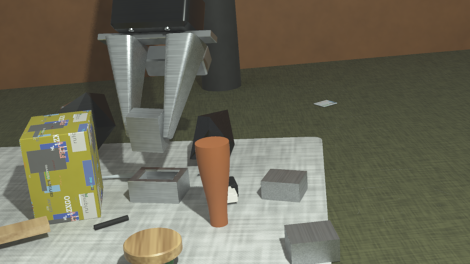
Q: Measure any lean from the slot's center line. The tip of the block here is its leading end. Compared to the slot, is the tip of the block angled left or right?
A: Right.
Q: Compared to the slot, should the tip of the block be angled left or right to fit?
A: Left.
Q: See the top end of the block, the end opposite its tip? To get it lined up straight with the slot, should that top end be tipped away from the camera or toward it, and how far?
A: Away from the camera, 11 degrees.
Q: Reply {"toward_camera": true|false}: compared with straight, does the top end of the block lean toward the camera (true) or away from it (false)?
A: {"toward_camera": true}
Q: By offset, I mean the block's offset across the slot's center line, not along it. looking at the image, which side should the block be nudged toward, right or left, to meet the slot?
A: right
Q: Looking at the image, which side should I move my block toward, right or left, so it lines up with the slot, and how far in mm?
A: Right, 3.4 mm
